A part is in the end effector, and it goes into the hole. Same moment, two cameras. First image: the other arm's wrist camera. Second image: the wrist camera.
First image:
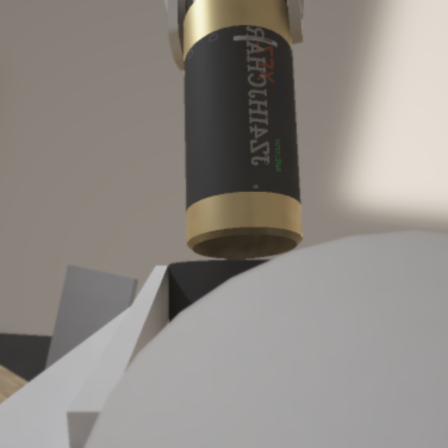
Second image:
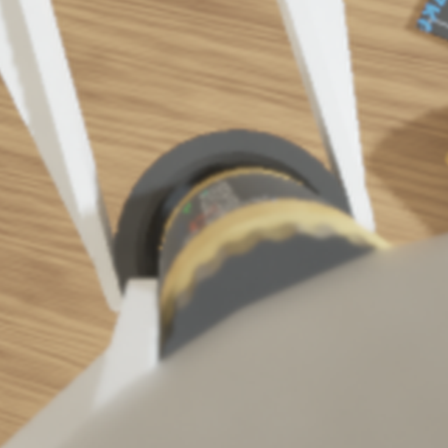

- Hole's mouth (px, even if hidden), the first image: (251, 264)
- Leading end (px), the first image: (244, 248)
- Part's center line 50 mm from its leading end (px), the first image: (239, 123)
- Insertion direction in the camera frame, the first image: [0.00, 1.00, 0.01]
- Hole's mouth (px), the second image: (236, 253)
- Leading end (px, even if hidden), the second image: (248, 257)
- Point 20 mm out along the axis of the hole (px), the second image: (236, 256)
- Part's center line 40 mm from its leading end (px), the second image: (263, 288)
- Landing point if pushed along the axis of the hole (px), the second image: (248, 256)
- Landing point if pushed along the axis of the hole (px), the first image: (244, 264)
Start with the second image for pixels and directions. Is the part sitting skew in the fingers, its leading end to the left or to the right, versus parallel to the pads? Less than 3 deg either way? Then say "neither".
neither
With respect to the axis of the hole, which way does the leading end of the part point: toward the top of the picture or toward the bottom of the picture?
Up
